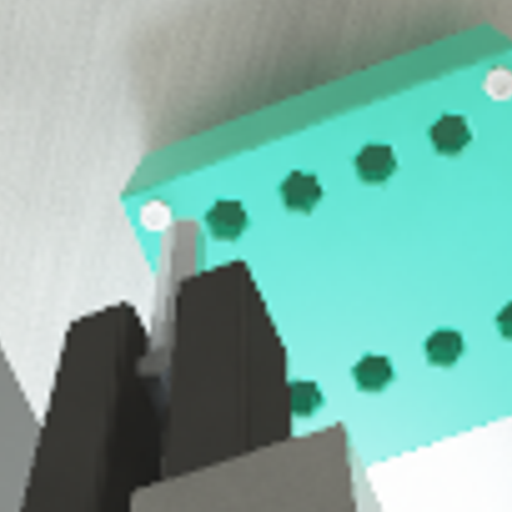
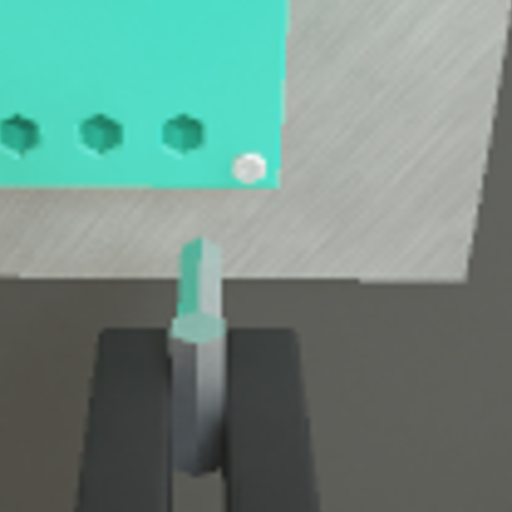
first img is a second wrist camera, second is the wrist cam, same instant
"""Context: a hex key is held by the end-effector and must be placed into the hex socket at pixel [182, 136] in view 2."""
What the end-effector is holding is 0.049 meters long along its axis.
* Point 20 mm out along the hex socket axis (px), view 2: (180, 202)
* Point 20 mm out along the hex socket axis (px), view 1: (220, 252)
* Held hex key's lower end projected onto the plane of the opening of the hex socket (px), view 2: (201, 166)
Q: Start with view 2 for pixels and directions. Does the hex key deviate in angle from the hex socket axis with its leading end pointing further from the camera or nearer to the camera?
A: Further
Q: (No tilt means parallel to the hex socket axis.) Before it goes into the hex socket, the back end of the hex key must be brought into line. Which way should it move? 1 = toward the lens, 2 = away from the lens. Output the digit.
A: 2
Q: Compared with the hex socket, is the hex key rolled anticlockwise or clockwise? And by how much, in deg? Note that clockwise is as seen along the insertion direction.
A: Unclear from this view: somewhere between 13° clockwise and 18° anticlockwise. I'd look again from closer, or from another side.
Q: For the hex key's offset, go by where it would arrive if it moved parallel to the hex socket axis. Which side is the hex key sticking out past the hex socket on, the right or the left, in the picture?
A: right
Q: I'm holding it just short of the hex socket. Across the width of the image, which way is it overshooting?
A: To the right.
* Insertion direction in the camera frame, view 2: [0.00, -0.62, 0.78]
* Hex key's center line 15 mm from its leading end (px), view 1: (181, 275)
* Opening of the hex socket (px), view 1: (227, 219)
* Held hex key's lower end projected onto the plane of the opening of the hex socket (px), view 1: (198, 195)
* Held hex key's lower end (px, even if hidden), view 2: (201, 255)
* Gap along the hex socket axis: 25.5 mm
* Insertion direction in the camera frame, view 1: [0.06, -0.24, 0.97]
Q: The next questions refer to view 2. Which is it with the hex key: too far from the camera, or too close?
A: Too far from the camera, 6.1 mm.
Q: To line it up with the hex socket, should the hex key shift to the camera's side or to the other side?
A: the camera's side
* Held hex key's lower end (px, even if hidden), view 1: (184, 235)
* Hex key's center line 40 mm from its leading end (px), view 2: (198, 408)
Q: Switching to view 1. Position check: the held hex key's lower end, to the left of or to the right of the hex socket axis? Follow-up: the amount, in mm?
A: Left, 6.3 mm
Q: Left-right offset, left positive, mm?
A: 6.3 mm
